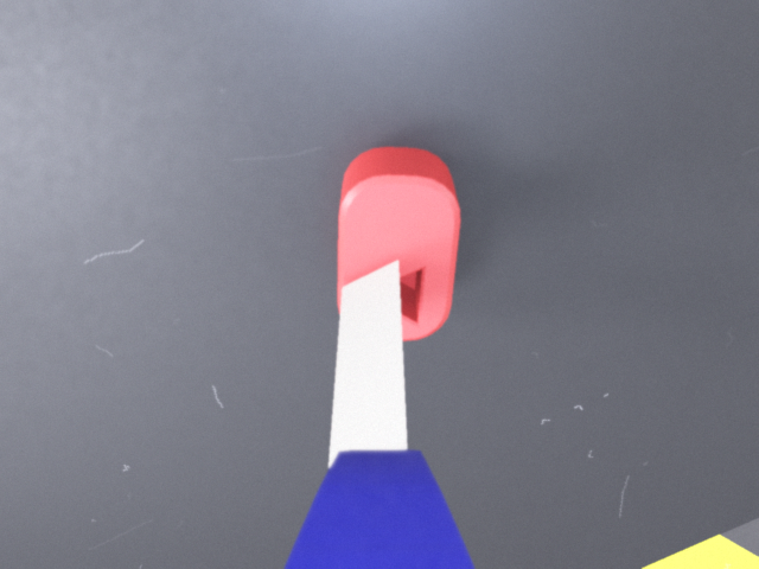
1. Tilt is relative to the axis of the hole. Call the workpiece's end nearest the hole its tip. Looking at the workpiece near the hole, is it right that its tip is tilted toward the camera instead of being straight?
Yes

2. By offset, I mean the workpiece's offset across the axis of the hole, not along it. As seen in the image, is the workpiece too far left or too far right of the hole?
Too far left

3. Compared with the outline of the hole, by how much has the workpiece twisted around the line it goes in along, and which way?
Anticlockwise, 2°.

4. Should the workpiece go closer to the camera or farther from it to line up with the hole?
Farther

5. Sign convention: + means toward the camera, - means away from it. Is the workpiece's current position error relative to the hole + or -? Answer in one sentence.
The error is +.

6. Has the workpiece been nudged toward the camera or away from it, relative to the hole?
Toward it
